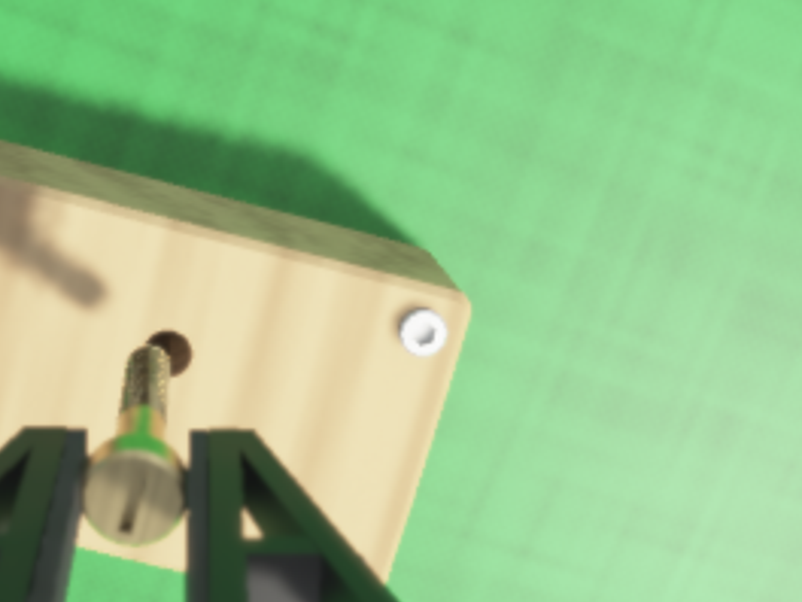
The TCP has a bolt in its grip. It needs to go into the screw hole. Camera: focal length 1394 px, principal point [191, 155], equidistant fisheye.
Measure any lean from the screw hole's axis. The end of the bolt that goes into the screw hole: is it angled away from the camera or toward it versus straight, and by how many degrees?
Toward the camera, 4°

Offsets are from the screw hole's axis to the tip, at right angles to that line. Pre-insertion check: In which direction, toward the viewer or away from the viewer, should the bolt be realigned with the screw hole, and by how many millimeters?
Away from the viewer, 1.7 mm

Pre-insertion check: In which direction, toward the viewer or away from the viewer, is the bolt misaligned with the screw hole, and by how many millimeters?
Toward the viewer, 1.7 mm

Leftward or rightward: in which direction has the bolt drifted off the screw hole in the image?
Leftward
